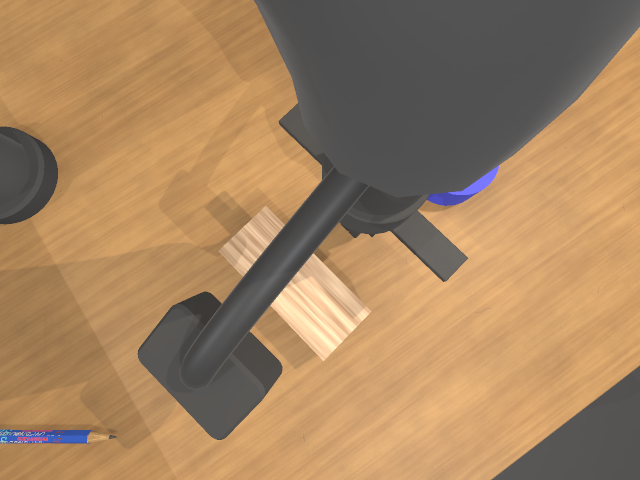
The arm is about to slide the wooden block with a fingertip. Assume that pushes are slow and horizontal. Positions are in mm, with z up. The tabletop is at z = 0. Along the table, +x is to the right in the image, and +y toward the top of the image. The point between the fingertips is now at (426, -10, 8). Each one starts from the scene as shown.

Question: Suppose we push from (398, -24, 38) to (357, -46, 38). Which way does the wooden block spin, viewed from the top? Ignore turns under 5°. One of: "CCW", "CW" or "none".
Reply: CCW

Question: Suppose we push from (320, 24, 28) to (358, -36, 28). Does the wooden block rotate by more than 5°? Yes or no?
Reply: No

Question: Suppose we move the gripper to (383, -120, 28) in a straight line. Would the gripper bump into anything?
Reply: Yes.

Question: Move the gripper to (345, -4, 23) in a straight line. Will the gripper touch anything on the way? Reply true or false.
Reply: true

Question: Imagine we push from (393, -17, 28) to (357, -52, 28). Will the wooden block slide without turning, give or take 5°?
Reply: No

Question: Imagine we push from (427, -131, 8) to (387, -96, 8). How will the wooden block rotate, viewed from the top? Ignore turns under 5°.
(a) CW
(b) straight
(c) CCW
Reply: a

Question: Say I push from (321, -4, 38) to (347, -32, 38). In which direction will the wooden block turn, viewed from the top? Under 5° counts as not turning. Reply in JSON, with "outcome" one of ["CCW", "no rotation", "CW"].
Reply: {"outcome": "no rotation"}

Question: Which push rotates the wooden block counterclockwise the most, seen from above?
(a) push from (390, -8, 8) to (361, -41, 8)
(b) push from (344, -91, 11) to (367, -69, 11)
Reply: (a)
